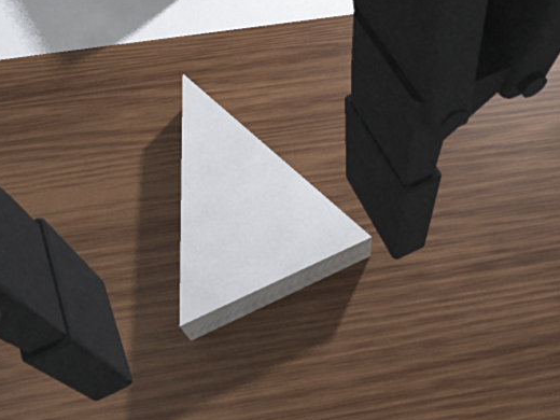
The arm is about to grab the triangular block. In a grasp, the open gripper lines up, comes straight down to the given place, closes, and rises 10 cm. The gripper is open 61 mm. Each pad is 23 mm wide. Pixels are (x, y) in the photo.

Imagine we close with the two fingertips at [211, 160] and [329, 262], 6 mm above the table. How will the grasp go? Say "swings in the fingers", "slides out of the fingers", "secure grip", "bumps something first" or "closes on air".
bumps something first
